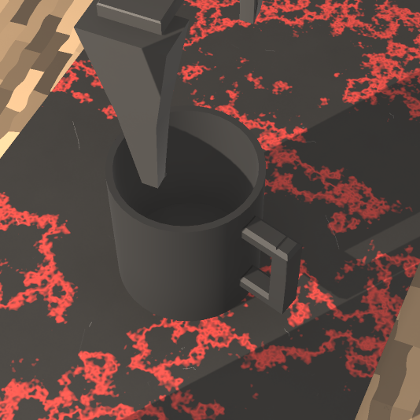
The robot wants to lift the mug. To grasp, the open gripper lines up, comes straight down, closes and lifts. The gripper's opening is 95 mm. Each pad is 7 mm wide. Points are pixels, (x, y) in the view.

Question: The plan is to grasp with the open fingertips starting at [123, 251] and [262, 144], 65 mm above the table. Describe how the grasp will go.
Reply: It's held firmly, and lifts cleanly.
